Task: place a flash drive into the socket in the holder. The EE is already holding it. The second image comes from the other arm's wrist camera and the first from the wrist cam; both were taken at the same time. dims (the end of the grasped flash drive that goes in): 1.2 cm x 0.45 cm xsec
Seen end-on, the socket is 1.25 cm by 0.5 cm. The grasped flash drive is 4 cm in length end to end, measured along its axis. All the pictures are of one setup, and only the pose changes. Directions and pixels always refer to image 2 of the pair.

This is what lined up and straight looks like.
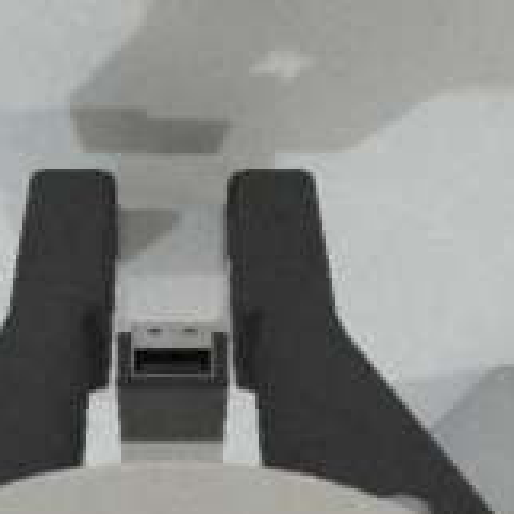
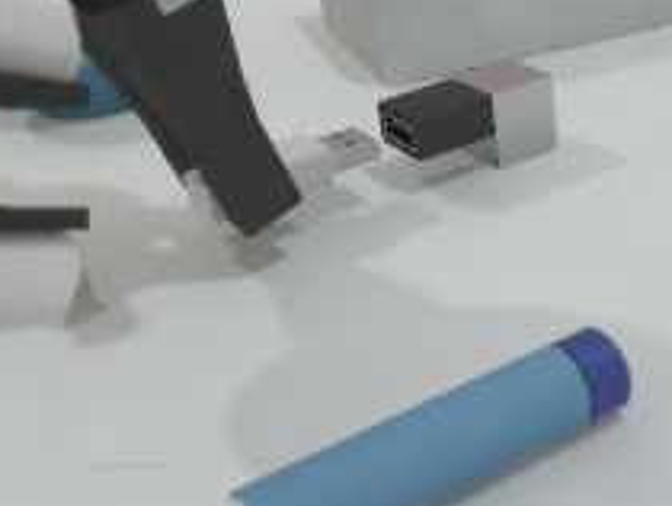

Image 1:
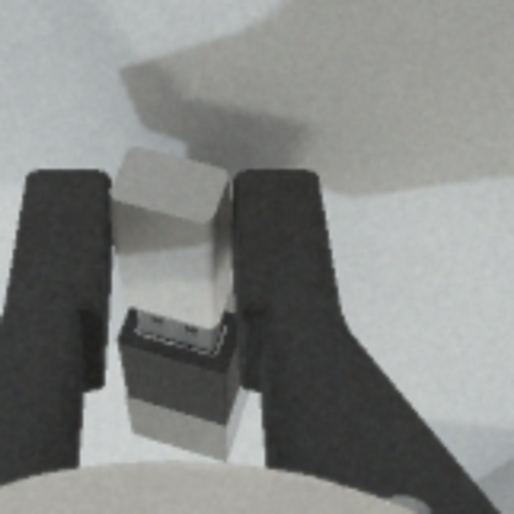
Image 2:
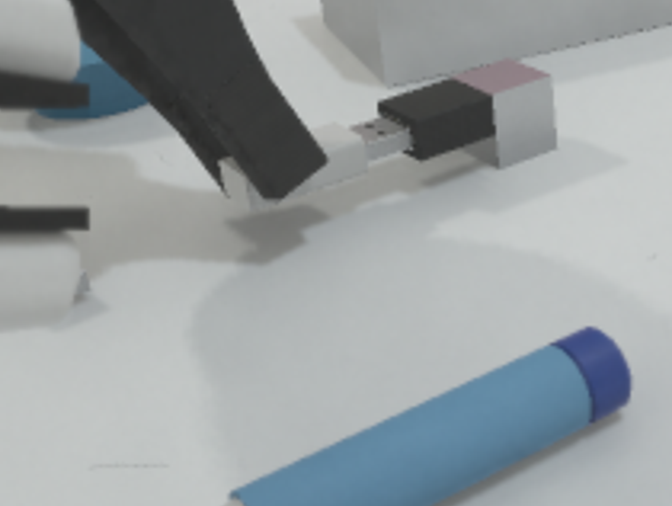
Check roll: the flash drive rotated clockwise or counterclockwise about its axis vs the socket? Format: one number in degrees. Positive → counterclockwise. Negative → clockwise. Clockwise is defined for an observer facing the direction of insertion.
0

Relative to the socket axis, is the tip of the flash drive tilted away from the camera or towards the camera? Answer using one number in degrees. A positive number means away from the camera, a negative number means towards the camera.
0

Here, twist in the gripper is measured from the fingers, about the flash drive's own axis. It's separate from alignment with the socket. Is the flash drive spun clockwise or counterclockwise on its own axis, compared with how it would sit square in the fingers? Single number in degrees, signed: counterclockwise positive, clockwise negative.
-19

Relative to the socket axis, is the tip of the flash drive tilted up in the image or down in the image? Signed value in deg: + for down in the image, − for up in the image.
0

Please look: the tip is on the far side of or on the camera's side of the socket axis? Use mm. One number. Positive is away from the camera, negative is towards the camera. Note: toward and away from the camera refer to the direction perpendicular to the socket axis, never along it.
0.0

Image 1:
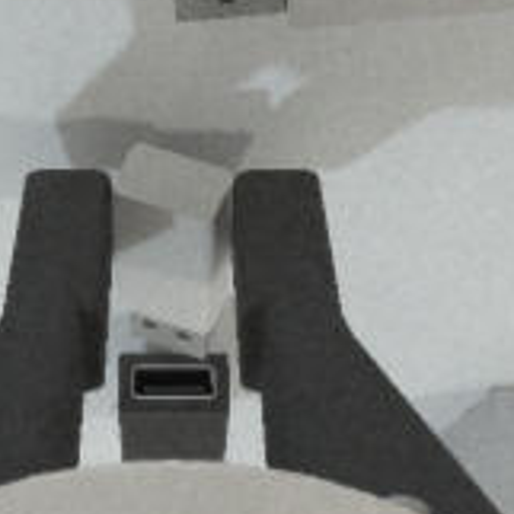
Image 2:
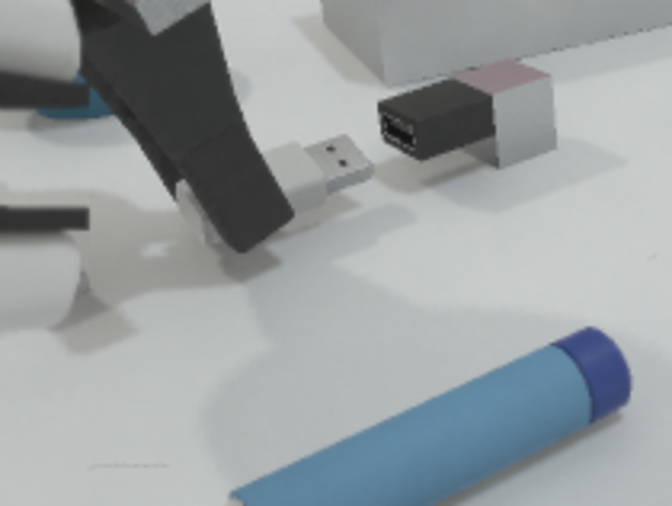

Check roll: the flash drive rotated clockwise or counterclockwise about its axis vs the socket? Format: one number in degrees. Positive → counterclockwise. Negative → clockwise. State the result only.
-21

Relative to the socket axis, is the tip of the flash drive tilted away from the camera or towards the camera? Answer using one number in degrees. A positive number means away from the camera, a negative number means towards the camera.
0

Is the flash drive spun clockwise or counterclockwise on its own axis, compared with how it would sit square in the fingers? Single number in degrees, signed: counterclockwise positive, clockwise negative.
-21

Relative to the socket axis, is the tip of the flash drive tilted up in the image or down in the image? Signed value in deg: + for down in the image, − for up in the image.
0

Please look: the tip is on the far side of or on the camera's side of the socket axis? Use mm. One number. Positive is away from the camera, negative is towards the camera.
0.8

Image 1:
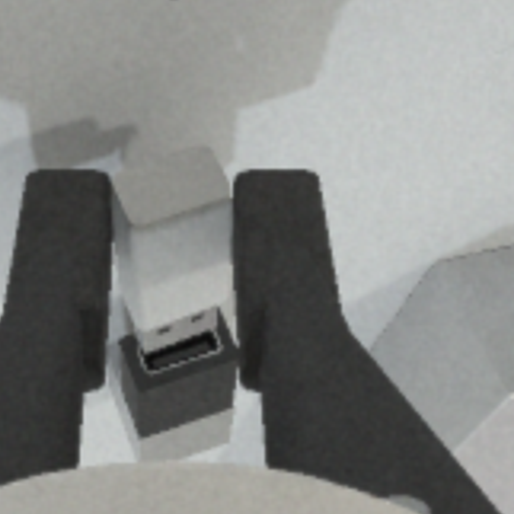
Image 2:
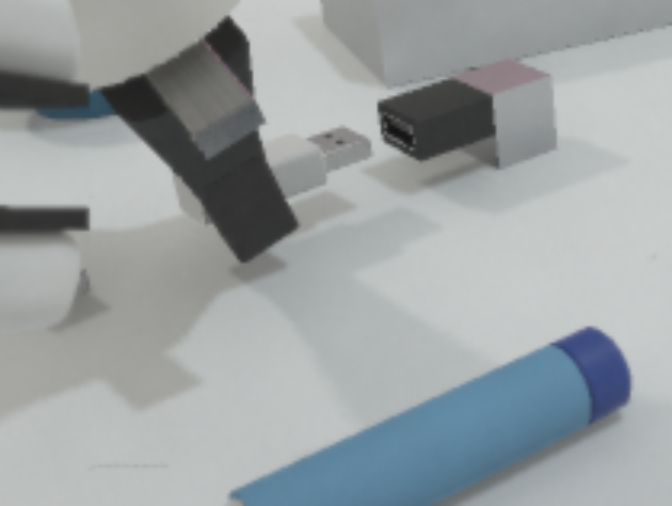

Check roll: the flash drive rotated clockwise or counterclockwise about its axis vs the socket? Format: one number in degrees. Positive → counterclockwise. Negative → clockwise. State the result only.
2

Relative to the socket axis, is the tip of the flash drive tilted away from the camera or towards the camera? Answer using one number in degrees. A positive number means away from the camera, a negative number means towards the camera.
1

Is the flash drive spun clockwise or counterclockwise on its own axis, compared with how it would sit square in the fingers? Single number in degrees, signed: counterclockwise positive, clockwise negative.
22

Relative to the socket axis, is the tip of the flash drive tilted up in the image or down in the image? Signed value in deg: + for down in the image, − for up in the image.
-1

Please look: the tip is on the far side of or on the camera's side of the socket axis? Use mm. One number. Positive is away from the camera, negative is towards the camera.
-2.0

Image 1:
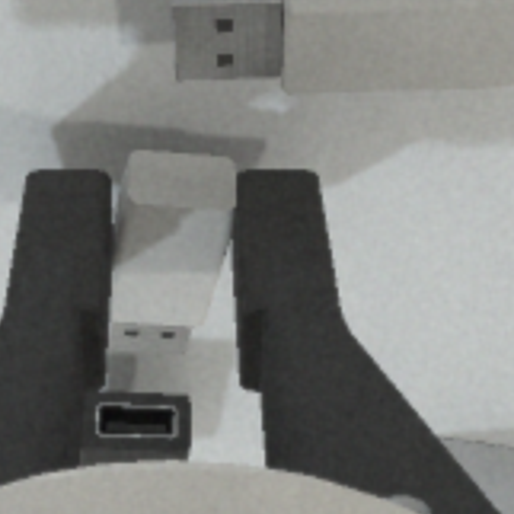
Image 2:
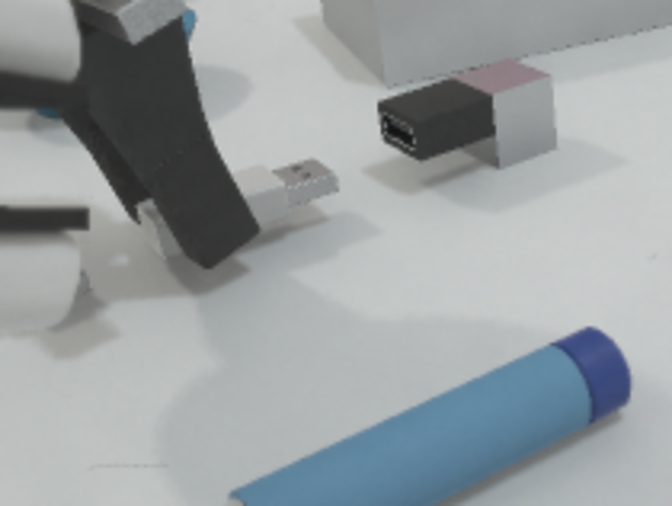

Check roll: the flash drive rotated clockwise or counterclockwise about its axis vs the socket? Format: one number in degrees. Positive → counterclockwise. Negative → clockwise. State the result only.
1

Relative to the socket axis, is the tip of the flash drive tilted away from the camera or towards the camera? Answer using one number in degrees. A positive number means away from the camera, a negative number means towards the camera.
-3

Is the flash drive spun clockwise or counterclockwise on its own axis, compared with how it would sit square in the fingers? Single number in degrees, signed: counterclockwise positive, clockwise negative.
0

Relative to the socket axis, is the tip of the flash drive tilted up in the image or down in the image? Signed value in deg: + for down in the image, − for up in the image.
1

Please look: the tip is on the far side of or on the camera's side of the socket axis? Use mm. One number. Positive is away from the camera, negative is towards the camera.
2.0

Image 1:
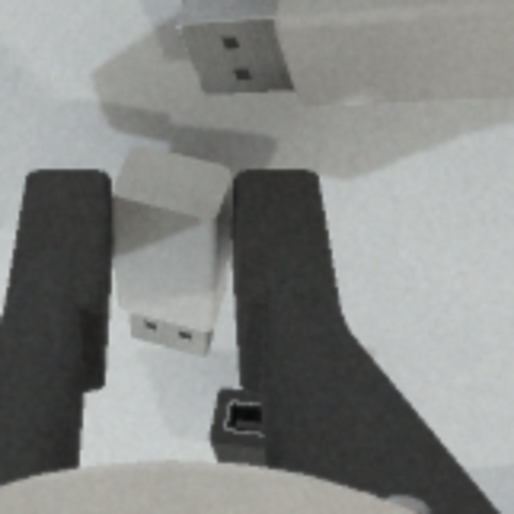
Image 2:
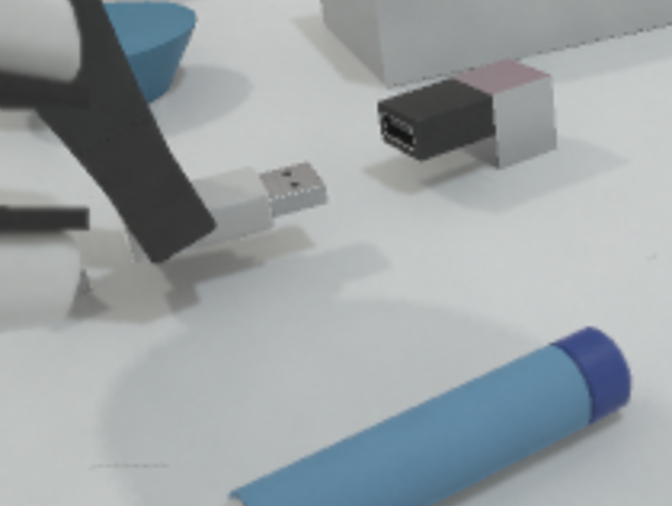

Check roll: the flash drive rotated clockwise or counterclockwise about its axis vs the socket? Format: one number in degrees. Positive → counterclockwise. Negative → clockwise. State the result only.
-5

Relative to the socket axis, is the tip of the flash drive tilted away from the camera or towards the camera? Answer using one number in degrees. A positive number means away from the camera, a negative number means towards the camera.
-10

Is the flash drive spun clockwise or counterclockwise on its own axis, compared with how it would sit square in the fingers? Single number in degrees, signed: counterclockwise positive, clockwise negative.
-17

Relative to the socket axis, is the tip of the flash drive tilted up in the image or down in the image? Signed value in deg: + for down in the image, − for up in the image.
4

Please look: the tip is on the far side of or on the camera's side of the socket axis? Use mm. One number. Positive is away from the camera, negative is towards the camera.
-10.1
